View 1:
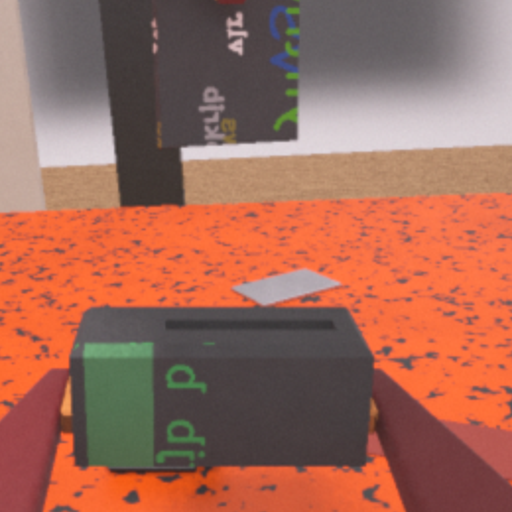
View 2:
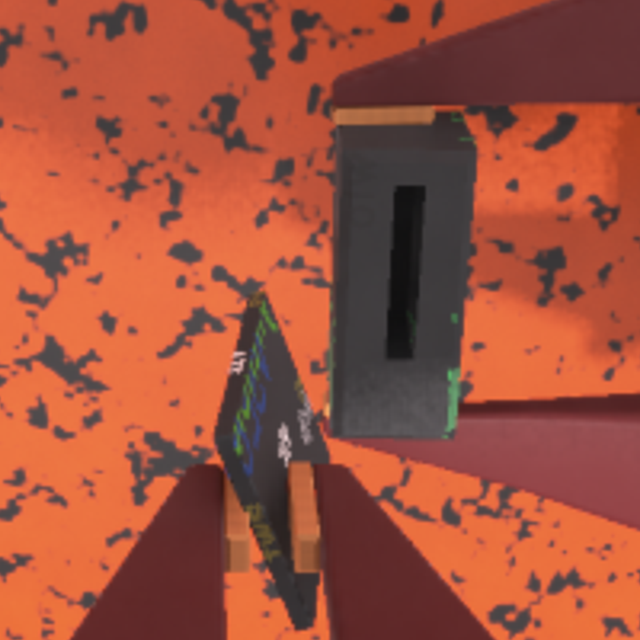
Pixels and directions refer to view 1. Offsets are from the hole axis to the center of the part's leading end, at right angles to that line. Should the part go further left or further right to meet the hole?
right
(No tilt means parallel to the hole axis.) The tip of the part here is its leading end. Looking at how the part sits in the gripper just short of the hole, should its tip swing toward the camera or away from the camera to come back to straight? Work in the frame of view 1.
Its tip should swing 5° away from the camera.
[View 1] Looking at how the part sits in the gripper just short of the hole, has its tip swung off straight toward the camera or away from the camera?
Its tip has swung 5° toward the camera.
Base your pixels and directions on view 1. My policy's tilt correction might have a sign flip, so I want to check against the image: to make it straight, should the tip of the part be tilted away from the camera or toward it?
The tip should be tilted away from the camera.
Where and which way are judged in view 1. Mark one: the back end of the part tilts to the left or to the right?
left
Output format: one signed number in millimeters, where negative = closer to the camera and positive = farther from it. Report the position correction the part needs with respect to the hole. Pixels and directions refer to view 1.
-15.3
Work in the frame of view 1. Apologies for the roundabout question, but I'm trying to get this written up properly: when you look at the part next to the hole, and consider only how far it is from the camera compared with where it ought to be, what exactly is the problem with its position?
It's too far from the camera
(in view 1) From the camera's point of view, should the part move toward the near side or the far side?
Toward the near side.
